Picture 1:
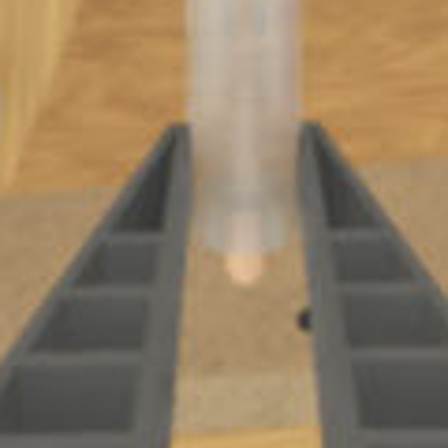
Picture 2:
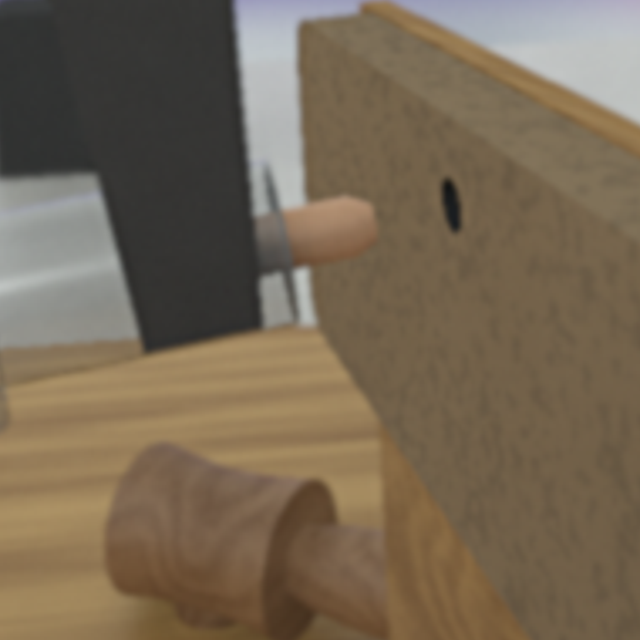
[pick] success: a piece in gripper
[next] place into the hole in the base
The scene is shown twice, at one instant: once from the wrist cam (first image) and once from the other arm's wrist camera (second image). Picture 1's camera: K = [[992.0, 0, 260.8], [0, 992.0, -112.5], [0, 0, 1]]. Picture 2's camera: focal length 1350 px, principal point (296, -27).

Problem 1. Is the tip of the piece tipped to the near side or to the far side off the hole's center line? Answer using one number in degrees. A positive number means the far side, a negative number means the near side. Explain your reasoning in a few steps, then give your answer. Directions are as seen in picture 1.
Tip at (245, 277)
30 mm back along its center line: (244, 64)
If it were straight, that would be at (219, 77)
The difference has a component of 11.6 px to the far side
At about 4.05 px/mm, that's 11.6 / 4.05 = 2.9 mm
Its back end leans asin(2.9 / 30) = 6° that way, so its tip points to the near side
Final answer: -6
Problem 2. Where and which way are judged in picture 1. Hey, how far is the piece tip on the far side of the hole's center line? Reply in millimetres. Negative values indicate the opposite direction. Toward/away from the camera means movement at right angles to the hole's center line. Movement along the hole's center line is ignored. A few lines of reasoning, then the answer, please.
Picture 1: tip at (245, 277), hole at (315, 319)
Picture 2: tip at (373, 222), hole at (451, 205)
Let g be the gap along the axis, d the offset away from picture 1's camera, and s the offset to the right in picture 1
s ≈ -8.7 mm
In picture 1 it looks 5.9 mm out along the axis: 0.73 g + 0.68 d + 0.03 s = 5.9
In picture 2 it looks 0.5 mm across the axis (down is positive): 0.96 d - 0.28 s = 0.5
Solving: g = 10.3 mm, d = -2.0 mm
Final answer: -2.0
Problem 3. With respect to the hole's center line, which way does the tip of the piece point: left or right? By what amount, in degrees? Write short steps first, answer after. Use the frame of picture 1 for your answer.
Tip at (245, 277)
30 mm back along its center line: (244, 64)
If it were straight, that would be at (219, 77)
The difference has a component of 25.7 px right
At about 8.13 px/mm, that's 25.7 / 8.13 = 3.2 mm
Its back end leans asin(3.2 / 30) = 6° that way, so its tip points left
Final answer: 6° left
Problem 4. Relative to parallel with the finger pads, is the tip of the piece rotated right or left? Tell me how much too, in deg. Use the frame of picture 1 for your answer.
0°
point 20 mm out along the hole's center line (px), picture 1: (302, 197)
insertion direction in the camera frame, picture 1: [0.10, 0.94, 0.33]
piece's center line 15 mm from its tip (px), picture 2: (199, 258)
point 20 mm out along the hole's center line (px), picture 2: (241, 235)
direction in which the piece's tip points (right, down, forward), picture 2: [0.98, -0.18, 0.13]
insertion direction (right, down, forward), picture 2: [0.97, -0.09, 0.24]
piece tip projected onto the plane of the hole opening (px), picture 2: (485, 206)
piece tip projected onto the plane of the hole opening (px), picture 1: (253, 338)
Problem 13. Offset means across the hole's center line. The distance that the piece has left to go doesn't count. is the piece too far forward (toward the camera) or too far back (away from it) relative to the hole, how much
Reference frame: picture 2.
too far forward, 8.9 mm
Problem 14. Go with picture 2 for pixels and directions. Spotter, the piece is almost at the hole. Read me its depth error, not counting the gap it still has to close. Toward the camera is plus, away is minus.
+8.9 mm
